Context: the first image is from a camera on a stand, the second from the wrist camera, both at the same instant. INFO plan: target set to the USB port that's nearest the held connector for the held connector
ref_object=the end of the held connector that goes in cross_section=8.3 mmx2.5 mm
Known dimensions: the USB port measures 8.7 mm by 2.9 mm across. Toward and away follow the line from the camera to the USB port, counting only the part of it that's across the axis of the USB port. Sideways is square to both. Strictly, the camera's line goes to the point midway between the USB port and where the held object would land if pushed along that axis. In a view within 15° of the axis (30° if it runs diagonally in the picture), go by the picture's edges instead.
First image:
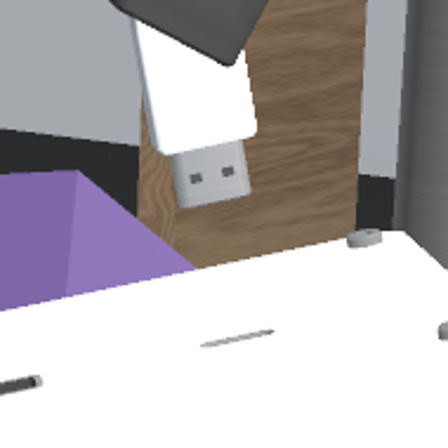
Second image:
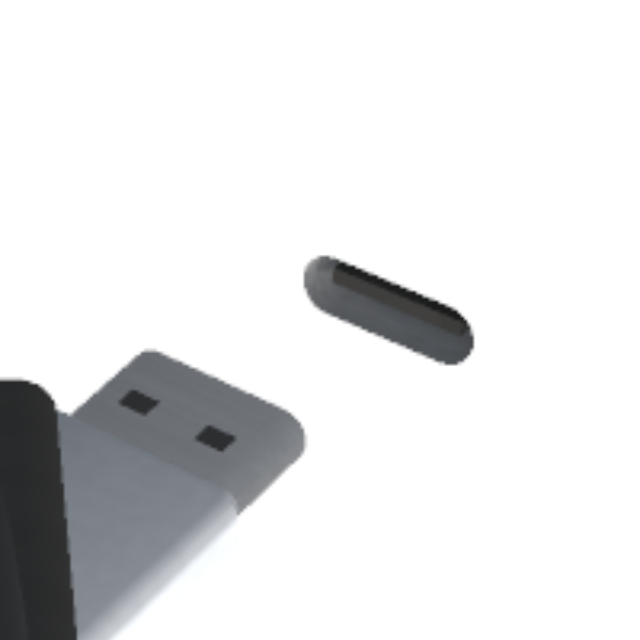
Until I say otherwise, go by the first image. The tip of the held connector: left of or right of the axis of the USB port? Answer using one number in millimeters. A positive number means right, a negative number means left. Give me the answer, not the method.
0.3
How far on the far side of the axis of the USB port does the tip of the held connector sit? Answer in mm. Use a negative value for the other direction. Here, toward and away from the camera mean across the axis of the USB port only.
4.1
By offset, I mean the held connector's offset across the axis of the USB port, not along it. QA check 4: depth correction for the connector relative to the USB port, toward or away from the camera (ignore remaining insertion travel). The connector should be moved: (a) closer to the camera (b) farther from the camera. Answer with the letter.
a
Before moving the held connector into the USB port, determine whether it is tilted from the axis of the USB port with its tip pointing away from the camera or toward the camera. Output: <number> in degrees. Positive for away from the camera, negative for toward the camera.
4
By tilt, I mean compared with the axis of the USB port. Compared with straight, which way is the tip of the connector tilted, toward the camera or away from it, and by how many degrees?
Away from the camera, 4°
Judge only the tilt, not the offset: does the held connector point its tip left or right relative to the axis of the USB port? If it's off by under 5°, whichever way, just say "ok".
ok
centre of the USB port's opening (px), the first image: x=237, y=338
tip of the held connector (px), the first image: x=215, y=200
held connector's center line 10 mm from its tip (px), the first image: x=200, y=114
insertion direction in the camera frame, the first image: [0.19, 0.93, 0.30]
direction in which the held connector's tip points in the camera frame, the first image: [0.19, 0.91, 0.36]
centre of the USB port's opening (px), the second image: x=387, y=310
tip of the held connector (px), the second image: x=222, y=401
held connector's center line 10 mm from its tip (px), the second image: x=75, y=536
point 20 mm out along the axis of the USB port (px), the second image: x=128, y=533
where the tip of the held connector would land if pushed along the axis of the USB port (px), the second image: x=416, y=237
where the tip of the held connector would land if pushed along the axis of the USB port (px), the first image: x=238, y=329
